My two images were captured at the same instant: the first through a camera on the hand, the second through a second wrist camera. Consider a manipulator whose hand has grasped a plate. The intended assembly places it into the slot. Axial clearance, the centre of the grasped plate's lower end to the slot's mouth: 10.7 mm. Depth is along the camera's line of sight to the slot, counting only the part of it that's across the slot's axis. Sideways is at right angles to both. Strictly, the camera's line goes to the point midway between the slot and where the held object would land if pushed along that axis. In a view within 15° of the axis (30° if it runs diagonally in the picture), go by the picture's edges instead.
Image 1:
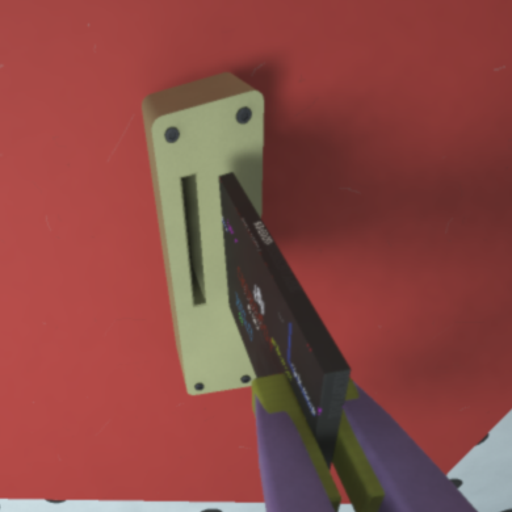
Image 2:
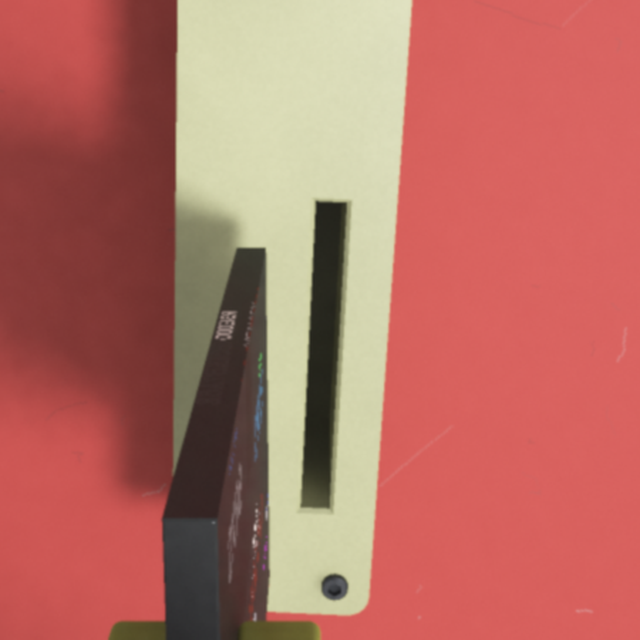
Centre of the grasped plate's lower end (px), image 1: [230, 247]
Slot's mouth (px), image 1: [195, 247]
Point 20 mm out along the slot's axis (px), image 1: [207, 278]
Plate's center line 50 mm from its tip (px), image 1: [282, 361]
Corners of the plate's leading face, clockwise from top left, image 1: [218, 175], [232, 171], [240, 303], [228, 305]
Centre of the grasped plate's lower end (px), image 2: [254, 417]
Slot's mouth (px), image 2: [322, 363]
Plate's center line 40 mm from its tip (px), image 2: [232, 571]
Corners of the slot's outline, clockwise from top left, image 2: [315, 202], [347, 203], [329, 511], [300, 509]
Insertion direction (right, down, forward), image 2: [0.01, -0.30, 0.95]
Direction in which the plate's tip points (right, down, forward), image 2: [0.00, -0.23, 0.97]
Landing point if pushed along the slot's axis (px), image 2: [258, 382]
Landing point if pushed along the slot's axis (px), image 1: [222, 232]
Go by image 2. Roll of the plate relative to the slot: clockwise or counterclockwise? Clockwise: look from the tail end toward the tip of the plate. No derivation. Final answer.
Counterclockwise
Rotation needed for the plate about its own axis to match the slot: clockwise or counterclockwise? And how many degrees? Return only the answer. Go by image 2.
Clockwise, 3 degrees
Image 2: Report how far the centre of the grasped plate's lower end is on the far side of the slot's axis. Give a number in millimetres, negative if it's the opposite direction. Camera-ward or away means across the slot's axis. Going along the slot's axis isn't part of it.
+3.9
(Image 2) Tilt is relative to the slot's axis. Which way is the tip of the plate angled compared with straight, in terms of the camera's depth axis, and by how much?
Away from the camera, 5°
